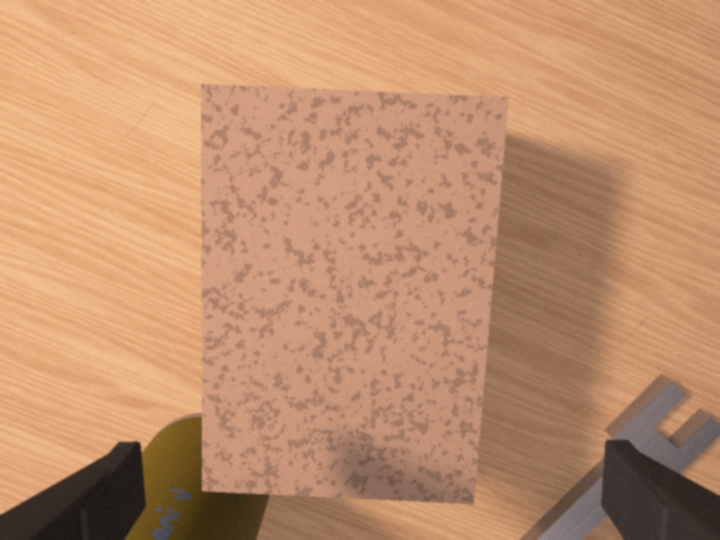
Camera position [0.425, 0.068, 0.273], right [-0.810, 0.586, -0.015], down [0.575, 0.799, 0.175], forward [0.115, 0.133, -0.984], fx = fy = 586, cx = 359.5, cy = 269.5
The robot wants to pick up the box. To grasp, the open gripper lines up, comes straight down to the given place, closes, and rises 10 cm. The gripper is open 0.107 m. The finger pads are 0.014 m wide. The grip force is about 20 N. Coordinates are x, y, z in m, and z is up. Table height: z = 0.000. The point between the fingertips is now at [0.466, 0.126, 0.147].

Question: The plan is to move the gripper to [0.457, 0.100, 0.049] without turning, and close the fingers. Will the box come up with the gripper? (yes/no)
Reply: yes

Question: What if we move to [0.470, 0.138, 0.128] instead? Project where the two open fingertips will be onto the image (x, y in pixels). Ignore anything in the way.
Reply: [187, 480] and [586, 479]

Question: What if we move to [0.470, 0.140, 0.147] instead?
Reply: [171, 527] and [622, 526]

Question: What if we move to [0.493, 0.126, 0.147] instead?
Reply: [59, 533] and [506, 532]

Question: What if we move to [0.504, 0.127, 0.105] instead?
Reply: [105, 472] and [448, 471]

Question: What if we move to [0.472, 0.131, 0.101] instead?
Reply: [195, 422] and [537, 421]

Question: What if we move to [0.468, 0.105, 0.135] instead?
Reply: [104, 392] and [534, 390]
